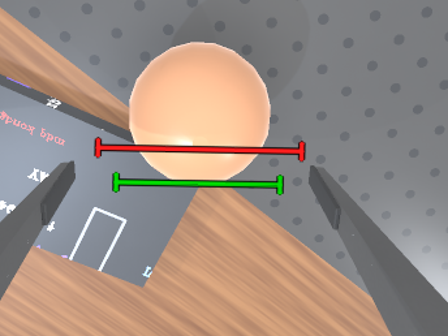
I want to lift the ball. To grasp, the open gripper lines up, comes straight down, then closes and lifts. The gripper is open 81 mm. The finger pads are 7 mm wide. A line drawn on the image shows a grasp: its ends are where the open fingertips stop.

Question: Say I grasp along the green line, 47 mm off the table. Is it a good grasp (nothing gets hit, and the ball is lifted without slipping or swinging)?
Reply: No.
